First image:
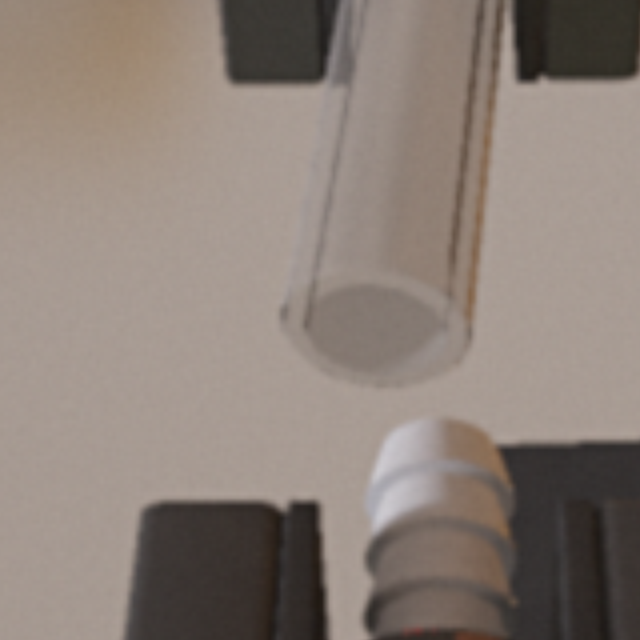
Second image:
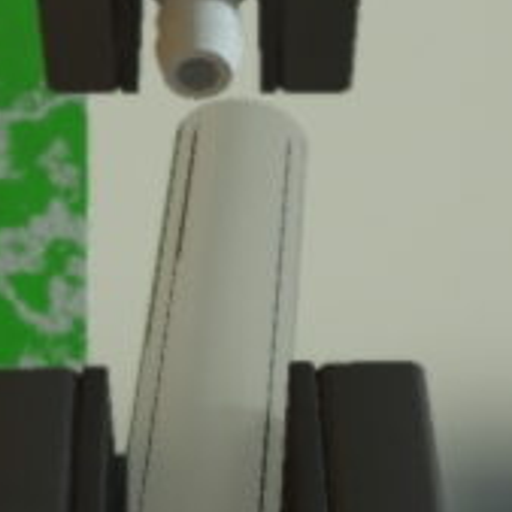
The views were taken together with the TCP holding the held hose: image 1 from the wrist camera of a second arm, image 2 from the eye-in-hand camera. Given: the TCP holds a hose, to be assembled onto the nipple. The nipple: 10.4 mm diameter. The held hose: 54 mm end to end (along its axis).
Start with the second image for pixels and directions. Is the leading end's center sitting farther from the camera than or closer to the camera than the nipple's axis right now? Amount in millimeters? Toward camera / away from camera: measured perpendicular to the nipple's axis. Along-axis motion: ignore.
Closer, 0.1 mm
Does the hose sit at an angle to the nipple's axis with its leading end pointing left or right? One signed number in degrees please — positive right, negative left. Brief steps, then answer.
Leading end at (241, 144)
30 mm back along its center line: (216, 371)
If it were straight, that would be at (245, 375)
The difference has a component of 29.3 px left
At about 10.55 px/mm, that's 29.3 / 10.55 = 2.8 mm
Its rear end leans asin(2.8 / 30) = 5° that way, so its leading end points right
So: +5
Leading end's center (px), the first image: (375, 330)
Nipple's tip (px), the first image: (439, 452)
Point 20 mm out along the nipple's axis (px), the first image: (439, 243)
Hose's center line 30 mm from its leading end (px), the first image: (415, 60)
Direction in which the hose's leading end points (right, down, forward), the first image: [-0.09, 0.69, -0.72]
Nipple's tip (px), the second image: (197, 74)
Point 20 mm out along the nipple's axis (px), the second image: (196, 206)
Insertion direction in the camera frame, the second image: [0.00, -0.69, 0.73]
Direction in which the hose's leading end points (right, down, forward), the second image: [0.09, -0.67, 0.73]
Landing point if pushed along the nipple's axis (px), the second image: (240, 74)
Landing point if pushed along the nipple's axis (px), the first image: (371, 451)
